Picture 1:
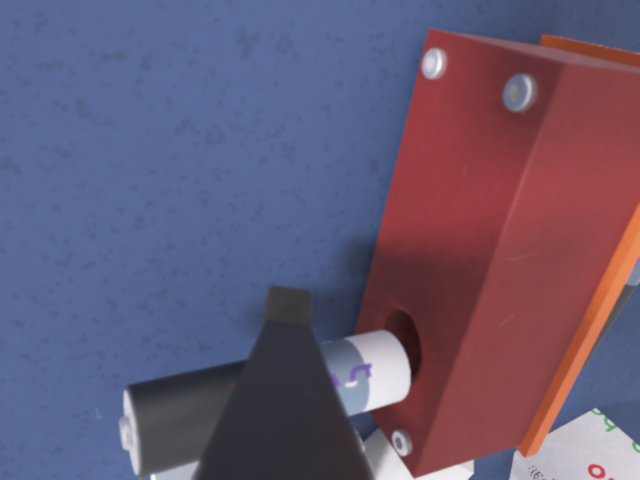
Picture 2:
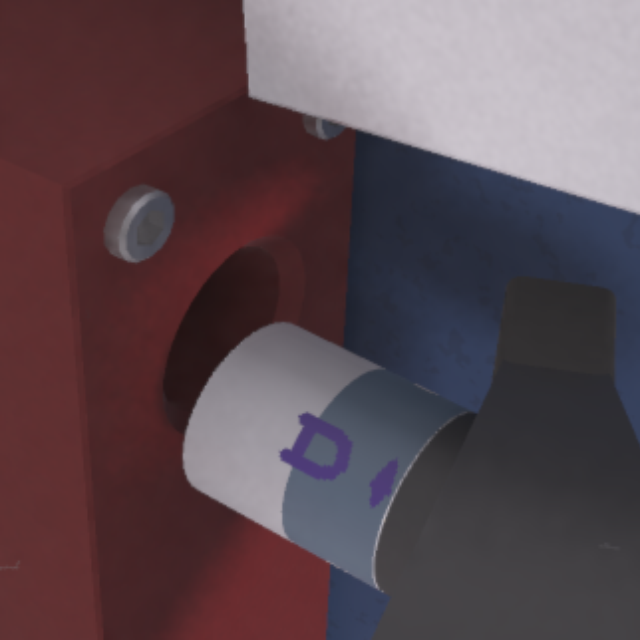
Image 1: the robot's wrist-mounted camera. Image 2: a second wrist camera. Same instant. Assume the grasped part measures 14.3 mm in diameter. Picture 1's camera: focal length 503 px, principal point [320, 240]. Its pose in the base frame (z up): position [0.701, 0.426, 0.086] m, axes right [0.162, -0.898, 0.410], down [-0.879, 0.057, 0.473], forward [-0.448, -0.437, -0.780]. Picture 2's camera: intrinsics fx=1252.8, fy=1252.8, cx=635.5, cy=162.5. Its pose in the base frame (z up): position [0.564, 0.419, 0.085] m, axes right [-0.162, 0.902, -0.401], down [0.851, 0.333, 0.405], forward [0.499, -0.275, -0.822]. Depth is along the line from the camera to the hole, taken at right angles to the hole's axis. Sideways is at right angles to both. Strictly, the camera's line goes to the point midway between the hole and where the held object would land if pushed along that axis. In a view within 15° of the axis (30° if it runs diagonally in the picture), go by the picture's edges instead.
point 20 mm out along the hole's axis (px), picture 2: [443, 429]

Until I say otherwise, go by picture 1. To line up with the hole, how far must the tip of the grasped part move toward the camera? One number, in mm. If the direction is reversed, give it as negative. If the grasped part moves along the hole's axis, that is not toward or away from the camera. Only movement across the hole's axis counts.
-4.5

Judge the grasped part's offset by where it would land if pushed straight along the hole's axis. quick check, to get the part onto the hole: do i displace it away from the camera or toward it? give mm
away from the camera, 4.5 mm

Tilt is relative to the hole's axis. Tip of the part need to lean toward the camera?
Yes

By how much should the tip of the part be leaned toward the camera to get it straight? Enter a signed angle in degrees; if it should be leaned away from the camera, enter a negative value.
2°
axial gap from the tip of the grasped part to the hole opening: 5.5 mm
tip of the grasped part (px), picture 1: [389, 365]
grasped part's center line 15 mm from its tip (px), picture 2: [402, 486]
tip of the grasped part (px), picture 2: [246, 404]
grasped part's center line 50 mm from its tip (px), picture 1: [130, 431]
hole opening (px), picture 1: [396, 344]

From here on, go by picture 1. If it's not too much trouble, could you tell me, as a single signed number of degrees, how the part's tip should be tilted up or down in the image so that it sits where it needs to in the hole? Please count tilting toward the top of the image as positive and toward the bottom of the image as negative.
-3°
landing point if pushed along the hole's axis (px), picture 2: [189, 378]
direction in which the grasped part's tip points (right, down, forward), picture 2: [-0.88, -0.34, 0.32]
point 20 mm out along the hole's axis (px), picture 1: [313, 358]
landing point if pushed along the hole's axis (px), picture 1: [411, 360]
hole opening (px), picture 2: [238, 335]

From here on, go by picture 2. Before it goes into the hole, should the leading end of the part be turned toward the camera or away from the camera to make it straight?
toward

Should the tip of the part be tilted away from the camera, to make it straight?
No
